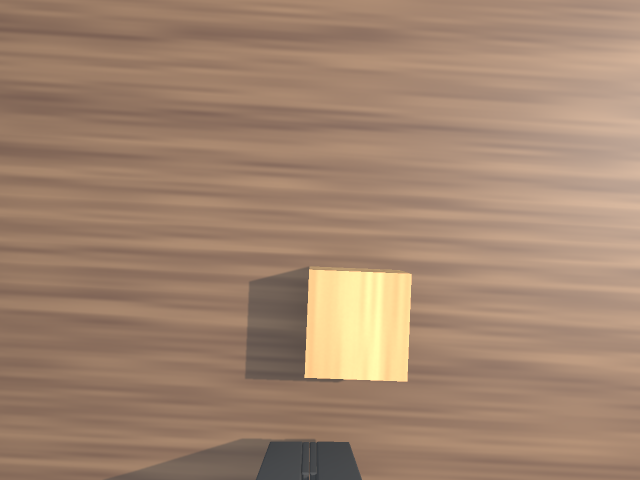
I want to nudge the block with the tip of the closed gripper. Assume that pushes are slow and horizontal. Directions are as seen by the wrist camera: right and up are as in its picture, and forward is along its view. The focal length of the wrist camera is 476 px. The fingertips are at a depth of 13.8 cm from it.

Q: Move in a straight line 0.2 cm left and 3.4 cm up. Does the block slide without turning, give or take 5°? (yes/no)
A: no

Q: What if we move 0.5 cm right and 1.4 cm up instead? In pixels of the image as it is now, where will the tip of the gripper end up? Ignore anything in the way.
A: (326, 409)
